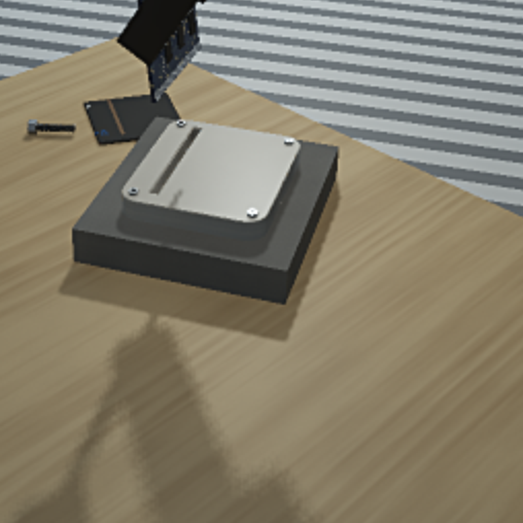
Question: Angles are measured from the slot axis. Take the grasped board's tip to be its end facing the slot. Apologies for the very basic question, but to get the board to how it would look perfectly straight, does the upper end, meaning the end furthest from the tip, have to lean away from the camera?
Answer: No

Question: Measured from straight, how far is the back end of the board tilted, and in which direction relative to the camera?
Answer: 3.6°, away from the camera

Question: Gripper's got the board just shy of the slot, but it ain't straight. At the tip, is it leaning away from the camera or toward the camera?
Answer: Toward

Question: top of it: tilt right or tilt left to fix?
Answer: right
